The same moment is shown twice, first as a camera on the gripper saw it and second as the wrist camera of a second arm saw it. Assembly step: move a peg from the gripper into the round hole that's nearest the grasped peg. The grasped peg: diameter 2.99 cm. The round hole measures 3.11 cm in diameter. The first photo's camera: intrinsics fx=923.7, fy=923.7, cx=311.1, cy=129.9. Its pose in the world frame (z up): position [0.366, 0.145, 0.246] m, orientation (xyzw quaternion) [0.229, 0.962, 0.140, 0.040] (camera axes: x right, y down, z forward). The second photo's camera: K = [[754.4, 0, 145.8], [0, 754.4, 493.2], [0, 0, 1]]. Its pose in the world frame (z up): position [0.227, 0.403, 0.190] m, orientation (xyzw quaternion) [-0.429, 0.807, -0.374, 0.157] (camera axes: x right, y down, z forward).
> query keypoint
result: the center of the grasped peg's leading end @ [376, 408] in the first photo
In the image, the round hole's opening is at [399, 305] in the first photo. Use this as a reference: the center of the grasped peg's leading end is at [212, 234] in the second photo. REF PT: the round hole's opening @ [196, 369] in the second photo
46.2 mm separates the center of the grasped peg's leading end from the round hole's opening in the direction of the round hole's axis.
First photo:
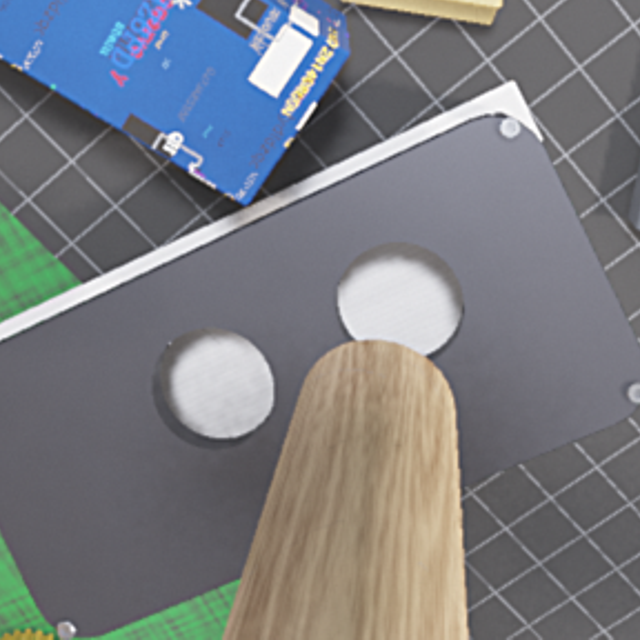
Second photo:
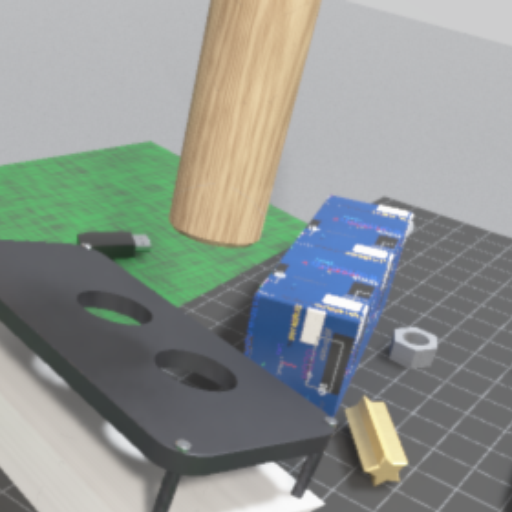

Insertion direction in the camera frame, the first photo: [0.12, -0.07, 0.99]
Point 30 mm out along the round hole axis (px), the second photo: [223, 290]
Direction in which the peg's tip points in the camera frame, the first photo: [0.13, -0.16, 0.98]
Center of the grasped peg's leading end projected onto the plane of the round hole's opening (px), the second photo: [172, 362]
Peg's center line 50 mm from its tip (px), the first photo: [356, 569]
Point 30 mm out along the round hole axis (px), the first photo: [395, 342]
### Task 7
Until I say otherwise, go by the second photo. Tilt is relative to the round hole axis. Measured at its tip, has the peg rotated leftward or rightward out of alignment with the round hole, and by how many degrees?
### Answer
Rightward, 4.9°
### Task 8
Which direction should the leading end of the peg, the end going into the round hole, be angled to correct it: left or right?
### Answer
left
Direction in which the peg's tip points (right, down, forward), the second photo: [-0.18, 0.81, 0.56]
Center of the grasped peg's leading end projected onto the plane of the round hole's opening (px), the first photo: [386, 339]
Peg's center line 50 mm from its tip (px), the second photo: [252, 58]
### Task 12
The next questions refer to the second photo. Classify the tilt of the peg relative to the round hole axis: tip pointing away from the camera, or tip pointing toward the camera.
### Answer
Away
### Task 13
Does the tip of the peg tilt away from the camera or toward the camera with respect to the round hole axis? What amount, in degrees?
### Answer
Away, 1.7°
